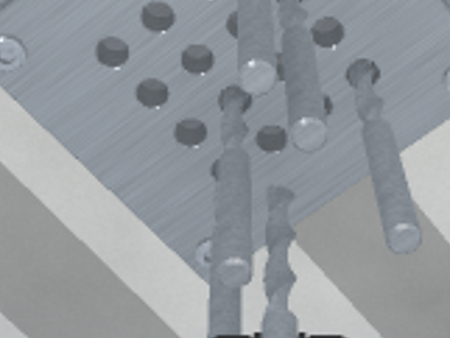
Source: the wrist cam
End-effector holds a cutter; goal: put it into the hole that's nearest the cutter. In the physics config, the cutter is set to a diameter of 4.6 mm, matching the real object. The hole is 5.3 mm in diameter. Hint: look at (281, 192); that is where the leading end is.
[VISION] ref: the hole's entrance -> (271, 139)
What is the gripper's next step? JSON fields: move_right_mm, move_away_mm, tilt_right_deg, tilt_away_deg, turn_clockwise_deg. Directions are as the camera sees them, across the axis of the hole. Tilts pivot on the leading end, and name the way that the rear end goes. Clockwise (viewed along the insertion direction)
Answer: {"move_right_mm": -1.0, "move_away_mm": -1.9, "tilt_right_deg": 2, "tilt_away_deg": 5, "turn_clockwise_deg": 0}
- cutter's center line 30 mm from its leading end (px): (280, 302)
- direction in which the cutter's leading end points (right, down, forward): [-0.02, -0.34, 0.94]
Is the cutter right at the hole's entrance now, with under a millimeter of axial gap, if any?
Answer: no
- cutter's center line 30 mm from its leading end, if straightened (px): (289, 317)
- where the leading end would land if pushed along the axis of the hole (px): (278, 149)
